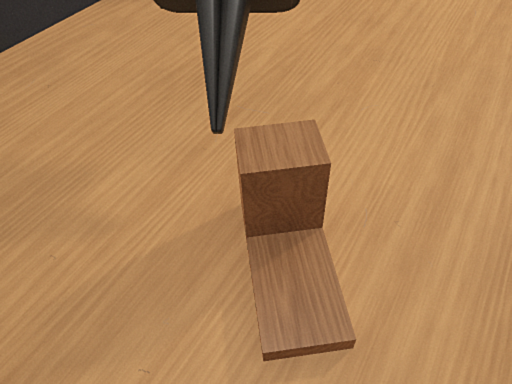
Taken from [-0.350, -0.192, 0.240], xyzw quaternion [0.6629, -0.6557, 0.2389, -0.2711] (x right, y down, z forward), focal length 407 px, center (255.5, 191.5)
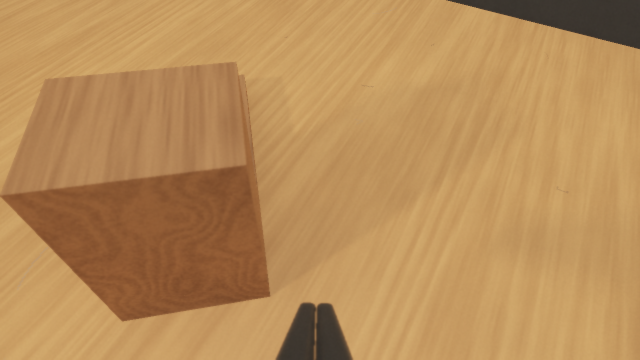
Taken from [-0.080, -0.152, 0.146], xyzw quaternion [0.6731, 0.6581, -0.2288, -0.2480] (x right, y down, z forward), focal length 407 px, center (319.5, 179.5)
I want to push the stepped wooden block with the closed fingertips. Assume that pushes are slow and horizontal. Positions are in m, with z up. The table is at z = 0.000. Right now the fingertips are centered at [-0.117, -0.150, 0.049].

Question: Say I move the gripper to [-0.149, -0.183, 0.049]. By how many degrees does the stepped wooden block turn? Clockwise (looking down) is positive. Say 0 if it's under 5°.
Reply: 0

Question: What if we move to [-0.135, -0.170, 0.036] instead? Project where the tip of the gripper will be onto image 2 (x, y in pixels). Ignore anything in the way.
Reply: [244, 274]

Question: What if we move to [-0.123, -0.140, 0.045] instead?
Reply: [352, 298]
